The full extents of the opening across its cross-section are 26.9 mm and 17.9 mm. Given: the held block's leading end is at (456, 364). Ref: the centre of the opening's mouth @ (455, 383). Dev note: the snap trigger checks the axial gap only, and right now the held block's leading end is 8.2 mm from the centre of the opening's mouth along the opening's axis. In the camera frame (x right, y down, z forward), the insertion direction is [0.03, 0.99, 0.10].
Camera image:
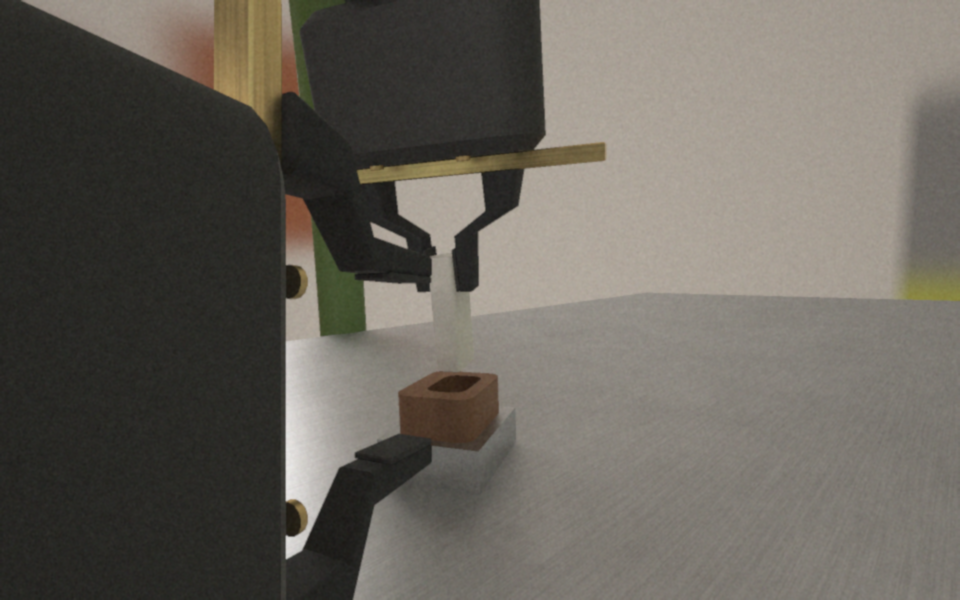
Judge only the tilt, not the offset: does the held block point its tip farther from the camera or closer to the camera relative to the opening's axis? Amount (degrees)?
Farther, 6 deg
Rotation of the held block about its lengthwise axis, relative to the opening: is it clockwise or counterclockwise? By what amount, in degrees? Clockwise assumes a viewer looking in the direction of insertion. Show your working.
Across its tip, its midline runs from (445, 363) to (468, 364)
Matched to the opening, that would run from (445, 363) to (468, 365)
So it's rolled about 1° counterclockwise
So: Counterclockwise, 1 deg
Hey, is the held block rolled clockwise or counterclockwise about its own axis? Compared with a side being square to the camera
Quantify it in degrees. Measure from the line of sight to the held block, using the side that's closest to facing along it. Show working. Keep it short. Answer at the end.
Across its tip, its midline runs from (445, 363) to (468, 364)
Square to the camera, that would run from (444, 365) to (468, 363)
So it's rolled about 23° clockwise
So: Clockwise, 23 deg
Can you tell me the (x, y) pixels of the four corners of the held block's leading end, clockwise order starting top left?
(435, 371), (453, 356), (475, 357), (459, 372)
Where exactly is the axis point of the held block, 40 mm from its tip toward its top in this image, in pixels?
(449, 273)
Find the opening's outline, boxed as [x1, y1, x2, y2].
[427, 375, 480, 392]
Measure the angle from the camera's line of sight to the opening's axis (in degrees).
75 deg
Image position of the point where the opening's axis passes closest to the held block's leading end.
(454, 364)
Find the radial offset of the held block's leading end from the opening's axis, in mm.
1.1 mm
